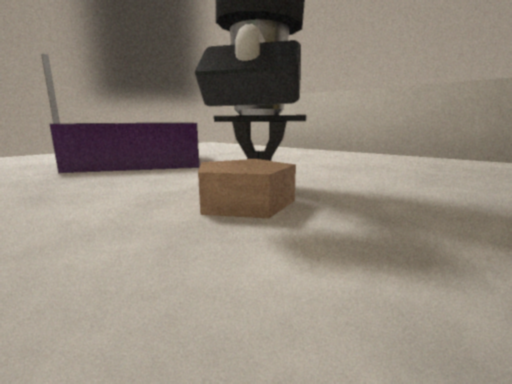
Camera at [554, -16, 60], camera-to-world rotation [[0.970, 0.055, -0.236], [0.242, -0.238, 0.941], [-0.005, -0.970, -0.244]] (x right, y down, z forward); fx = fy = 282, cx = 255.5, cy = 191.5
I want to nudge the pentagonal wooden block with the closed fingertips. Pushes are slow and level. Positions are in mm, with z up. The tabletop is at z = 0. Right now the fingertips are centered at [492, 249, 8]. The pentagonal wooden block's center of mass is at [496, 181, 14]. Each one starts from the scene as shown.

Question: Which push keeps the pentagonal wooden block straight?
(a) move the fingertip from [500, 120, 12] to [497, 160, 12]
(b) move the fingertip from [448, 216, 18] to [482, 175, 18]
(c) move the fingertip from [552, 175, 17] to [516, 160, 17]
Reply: (a)

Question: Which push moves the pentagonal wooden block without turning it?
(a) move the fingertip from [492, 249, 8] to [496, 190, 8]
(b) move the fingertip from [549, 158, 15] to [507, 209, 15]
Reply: (a)

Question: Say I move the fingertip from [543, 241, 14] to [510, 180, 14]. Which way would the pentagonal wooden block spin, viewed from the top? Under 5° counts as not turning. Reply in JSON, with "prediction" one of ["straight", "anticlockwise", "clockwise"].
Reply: {"prediction": "clockwise"}
